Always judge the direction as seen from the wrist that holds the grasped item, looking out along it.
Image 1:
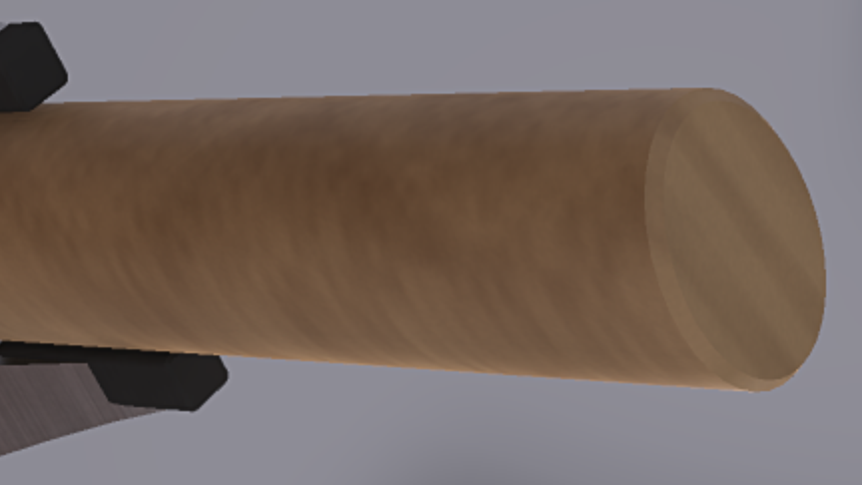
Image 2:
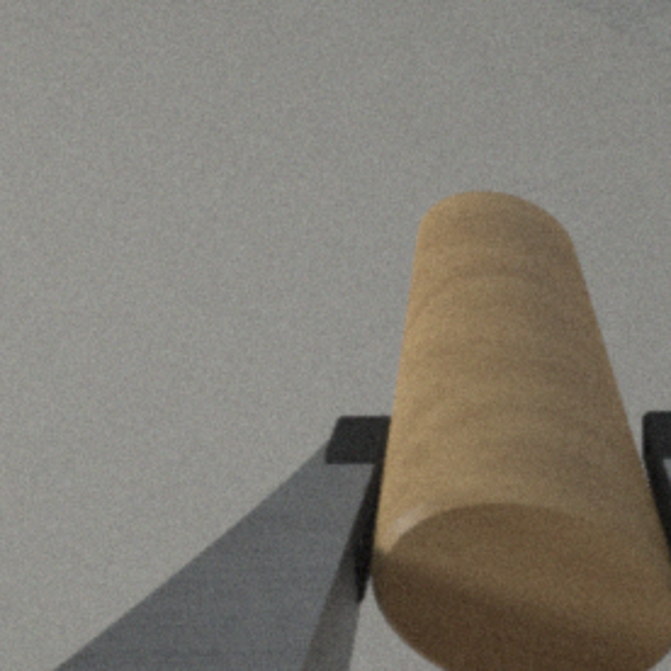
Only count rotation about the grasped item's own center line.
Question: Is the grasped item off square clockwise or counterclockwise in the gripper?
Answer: clockwise
